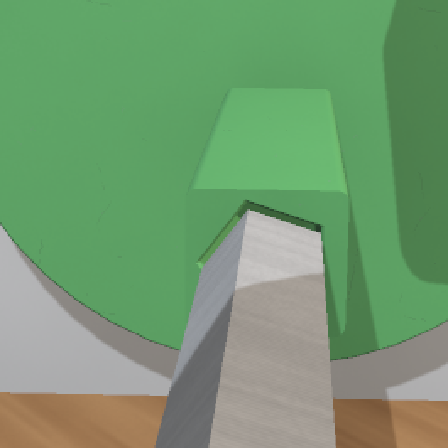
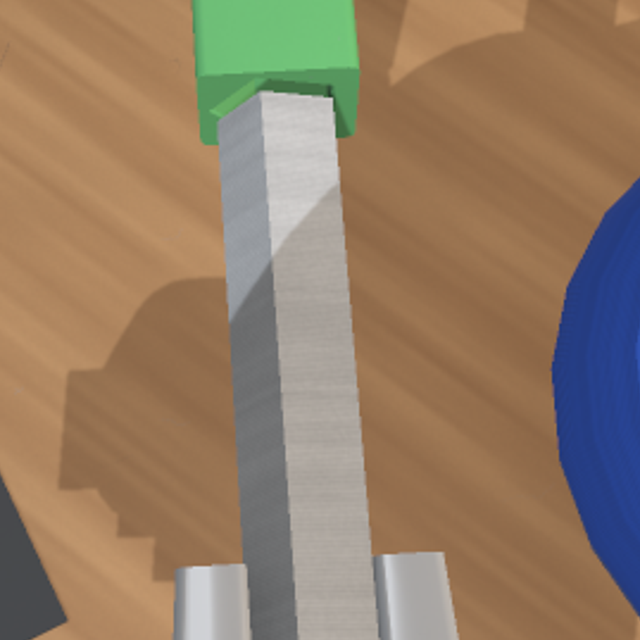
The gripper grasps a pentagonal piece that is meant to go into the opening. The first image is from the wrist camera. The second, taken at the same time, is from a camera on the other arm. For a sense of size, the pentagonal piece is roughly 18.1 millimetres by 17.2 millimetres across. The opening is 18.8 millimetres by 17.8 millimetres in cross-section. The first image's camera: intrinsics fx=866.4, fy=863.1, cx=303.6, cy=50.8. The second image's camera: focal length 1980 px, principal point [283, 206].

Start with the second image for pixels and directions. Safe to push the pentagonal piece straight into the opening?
Yes. It's lined up and straight, so slide it straight in.

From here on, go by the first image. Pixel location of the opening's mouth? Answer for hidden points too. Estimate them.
[266, 263]

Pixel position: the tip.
[267, 268]

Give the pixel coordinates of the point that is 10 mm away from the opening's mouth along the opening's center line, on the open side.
[263, 293]

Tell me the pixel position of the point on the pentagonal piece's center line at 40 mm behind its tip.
[253, 433]

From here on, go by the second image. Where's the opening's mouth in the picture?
[278, 107]

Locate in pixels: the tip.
[280, 117]

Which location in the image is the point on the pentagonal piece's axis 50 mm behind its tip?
[303, 436]

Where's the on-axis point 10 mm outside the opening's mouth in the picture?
[282, 167]

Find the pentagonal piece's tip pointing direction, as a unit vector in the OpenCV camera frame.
[-0.07, -0.91, 0.41]

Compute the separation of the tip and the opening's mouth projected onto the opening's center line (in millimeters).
1.8 mm

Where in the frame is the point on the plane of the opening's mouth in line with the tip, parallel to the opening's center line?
[279, 107]

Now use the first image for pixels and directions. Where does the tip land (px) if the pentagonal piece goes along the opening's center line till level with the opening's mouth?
[267, 263]
